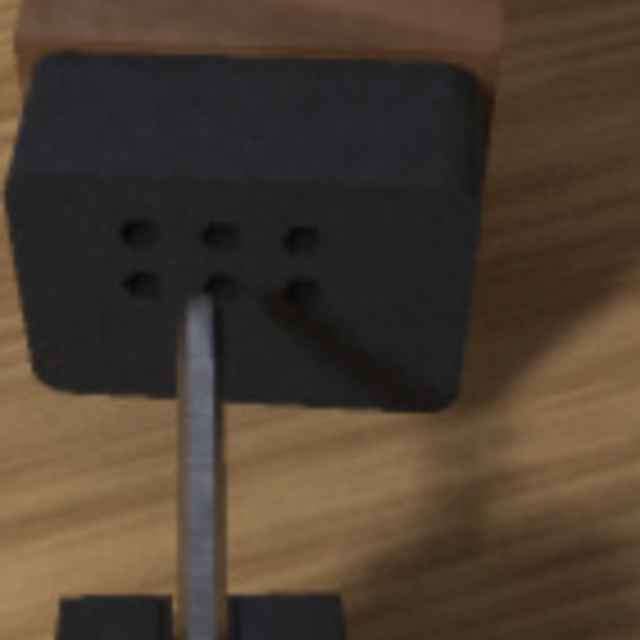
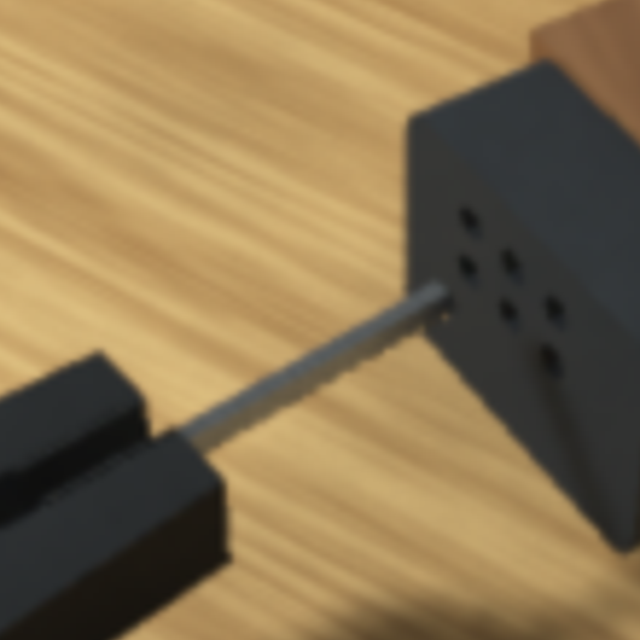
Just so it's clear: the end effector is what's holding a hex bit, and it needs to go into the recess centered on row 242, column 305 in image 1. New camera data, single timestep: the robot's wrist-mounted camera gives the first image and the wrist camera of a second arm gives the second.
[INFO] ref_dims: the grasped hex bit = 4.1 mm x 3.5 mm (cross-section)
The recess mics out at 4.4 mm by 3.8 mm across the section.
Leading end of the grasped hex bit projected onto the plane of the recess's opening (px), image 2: [504, 269]
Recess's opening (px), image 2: [555, 313]
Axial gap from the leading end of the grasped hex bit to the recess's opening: 7.4 mm
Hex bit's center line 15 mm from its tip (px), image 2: [326, 364]
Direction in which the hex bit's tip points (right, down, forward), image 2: [0.76, -0.45, 0.47]
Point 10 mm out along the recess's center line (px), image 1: [298, 324]
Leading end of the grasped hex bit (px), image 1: [200, 307]
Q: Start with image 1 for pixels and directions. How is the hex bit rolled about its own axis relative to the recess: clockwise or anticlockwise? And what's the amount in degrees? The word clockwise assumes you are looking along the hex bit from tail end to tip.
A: Hard to tell from this view: probably between 16 degrees clockwise and 19 degrees anticlockwise. I'd look again from closer, or from another side.
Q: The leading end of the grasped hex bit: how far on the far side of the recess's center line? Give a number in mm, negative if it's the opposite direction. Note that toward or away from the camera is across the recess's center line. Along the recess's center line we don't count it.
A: 2.1
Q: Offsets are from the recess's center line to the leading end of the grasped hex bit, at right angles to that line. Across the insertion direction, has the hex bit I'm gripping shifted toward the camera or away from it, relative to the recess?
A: It has shifted away from the camera.
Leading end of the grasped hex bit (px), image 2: [444, 297]
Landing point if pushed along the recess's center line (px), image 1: [208, 247]
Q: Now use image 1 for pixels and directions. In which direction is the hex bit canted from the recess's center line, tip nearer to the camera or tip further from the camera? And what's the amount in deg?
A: Further, 1 degree
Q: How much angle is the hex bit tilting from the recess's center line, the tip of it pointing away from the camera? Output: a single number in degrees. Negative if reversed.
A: 1
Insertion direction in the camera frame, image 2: [0.82, -0.39, 0.41]
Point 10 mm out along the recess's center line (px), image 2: [472, 353]
